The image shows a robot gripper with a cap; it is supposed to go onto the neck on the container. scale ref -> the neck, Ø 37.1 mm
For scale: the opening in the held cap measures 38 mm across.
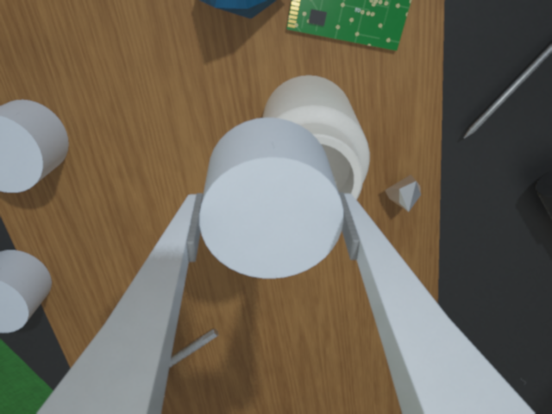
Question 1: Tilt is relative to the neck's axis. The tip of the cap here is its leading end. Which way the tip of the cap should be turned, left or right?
It should be turned to the right.

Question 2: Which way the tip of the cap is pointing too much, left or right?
It points too much to the left.

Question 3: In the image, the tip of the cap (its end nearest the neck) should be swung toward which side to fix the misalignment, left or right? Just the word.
right

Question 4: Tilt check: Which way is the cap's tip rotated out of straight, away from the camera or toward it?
The tip is rotated 5° toward the camera.

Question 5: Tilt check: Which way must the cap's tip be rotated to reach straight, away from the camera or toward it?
The tip must be rotated 5° away from the camera.

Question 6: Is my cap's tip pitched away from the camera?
No.

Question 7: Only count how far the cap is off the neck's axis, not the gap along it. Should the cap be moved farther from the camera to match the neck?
Yes

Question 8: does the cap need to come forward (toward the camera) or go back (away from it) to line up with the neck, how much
back, 9.1 mm

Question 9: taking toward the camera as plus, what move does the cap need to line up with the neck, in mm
-9.1 mm

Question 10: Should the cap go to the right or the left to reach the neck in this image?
The right

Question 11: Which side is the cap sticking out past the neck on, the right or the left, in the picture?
left
